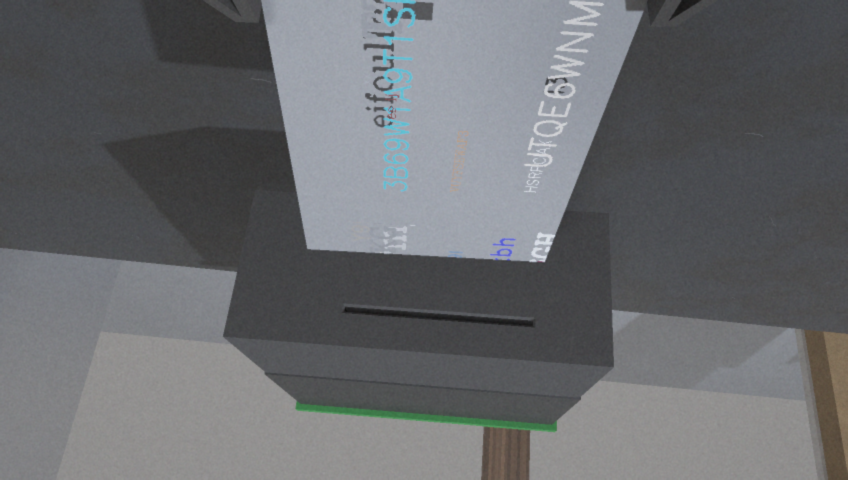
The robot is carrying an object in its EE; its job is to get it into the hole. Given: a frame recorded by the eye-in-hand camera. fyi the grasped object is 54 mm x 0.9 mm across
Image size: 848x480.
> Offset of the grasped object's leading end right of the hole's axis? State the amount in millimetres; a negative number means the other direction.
-2

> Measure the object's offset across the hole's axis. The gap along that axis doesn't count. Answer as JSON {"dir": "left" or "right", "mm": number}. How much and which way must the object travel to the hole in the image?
{"dir": "right", "mm": 2}

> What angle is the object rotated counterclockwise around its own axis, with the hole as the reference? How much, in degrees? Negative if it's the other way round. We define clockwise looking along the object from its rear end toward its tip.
3.0

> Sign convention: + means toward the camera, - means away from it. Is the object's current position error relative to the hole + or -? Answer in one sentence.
The error is -.

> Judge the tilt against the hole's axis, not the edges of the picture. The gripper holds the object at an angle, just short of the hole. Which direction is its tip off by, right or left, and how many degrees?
Left, 4.7 degrees

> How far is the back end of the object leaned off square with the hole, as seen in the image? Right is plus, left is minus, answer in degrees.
4.7°

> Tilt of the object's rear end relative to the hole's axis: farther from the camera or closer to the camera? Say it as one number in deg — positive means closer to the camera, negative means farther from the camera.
-9.9

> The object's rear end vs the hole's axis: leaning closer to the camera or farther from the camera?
farther

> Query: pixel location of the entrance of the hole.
(438,315)

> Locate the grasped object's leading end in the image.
(426,254)

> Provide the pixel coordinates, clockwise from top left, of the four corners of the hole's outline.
(347,306), (530,319), (530,324), (346,311)

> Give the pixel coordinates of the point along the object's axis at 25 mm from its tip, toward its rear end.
(433,185)

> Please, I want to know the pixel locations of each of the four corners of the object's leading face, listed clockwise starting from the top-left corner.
(314,246), (537,258), (538,262), (313,249)

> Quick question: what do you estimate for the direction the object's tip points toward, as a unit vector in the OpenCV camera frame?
[-0.06, 0.56, 0.83]

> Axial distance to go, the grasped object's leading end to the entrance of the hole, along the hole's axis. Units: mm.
42 mm

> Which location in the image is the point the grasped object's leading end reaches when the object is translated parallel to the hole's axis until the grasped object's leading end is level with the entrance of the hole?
(429,310)

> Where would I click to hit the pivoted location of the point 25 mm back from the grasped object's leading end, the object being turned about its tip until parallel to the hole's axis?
(423,204)

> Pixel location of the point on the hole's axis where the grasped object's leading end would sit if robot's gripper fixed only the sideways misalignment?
(436,260)
